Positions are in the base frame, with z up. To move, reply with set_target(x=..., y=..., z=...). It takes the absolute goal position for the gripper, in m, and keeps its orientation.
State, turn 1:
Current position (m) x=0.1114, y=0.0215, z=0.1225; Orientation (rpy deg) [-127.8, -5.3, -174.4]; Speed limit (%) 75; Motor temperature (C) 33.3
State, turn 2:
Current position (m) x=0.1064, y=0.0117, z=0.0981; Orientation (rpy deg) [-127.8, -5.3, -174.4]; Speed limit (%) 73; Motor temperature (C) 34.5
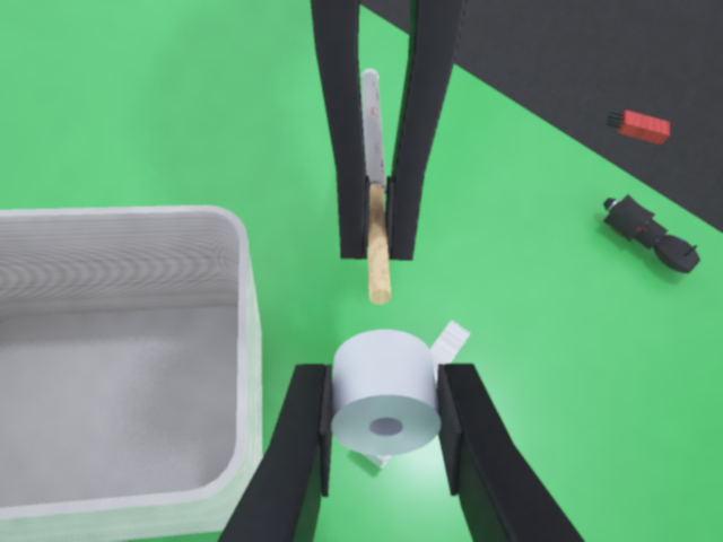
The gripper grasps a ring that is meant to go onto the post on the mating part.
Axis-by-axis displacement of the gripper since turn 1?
x=-0.0050, y=-0.0098, z=-0.0244
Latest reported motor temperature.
34.5 C
